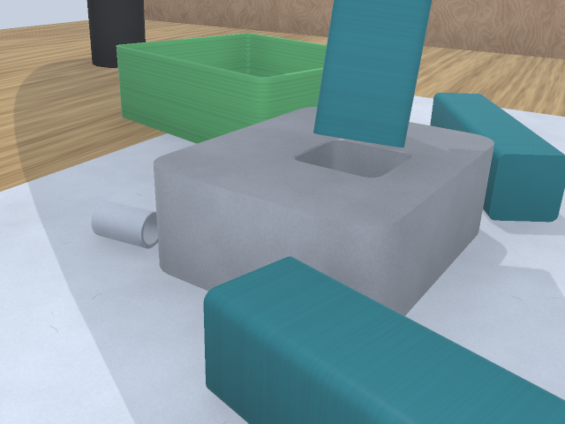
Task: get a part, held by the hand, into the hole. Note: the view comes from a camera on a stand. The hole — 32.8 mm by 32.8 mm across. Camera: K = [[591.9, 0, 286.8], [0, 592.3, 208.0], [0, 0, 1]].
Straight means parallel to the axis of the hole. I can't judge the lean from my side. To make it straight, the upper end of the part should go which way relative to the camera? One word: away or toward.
toward

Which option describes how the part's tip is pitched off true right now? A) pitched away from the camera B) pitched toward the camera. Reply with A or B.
B

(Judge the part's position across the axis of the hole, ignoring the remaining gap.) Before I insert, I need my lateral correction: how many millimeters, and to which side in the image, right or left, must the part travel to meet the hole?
1.4 mm, left

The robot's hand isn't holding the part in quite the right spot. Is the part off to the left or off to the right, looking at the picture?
It's off to the right.

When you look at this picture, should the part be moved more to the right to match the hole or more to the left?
left

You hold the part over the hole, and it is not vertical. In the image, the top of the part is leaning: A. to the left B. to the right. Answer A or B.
B

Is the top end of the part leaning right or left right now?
Right

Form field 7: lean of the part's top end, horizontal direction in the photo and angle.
Right, 5.1°
